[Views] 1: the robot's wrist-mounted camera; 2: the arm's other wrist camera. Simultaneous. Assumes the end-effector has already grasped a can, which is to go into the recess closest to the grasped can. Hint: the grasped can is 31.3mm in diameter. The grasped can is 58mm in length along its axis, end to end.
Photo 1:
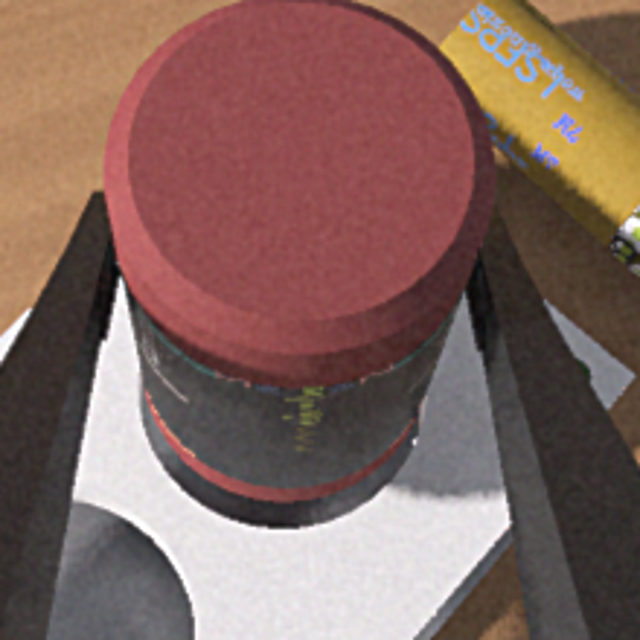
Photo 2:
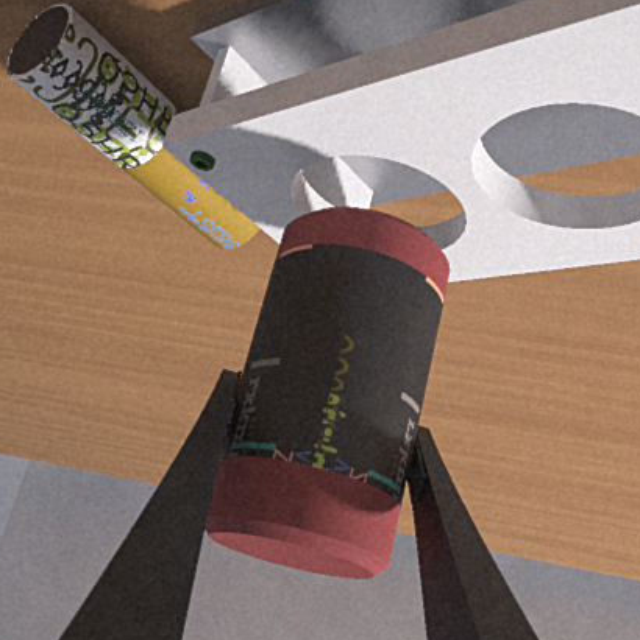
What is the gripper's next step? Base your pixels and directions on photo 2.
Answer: It's lined up and straight, so push it straight in.
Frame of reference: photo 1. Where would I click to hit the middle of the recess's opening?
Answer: (282, 384)
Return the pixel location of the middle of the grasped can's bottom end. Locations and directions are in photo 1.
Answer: (284, 364)
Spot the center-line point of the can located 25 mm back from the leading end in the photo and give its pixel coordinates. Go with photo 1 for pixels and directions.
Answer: (290, 290)
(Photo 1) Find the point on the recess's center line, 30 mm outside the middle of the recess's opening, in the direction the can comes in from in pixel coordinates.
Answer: (288, 301)
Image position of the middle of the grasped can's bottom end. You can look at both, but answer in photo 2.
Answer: (367, 248)
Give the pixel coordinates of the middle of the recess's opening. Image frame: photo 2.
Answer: (377, 209)
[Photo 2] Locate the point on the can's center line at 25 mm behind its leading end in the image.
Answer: (336, 372)
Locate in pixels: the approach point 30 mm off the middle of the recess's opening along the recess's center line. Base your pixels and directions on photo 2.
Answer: (342, 354)
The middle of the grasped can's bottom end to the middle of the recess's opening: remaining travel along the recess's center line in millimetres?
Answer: 8.4 mm
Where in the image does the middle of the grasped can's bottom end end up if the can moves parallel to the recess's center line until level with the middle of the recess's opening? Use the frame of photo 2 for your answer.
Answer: (377, 209)
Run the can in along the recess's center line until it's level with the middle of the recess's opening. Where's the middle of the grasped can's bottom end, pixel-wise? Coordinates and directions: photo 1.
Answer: (283, 384)
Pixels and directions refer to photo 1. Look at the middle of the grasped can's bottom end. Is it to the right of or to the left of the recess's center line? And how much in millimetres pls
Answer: 0.1 mm right
